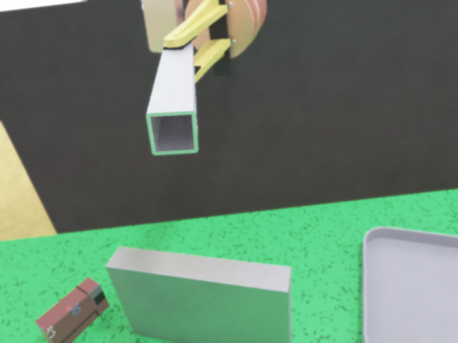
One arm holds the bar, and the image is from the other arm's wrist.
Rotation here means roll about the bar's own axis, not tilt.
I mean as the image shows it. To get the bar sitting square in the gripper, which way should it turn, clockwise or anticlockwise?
anticlockwise
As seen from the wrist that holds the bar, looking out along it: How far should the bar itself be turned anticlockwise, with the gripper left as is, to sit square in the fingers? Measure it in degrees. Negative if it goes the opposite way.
-5
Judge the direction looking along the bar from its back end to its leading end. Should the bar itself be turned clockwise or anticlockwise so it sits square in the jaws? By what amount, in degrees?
clockwise, 5°
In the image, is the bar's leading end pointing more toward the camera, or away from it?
toward
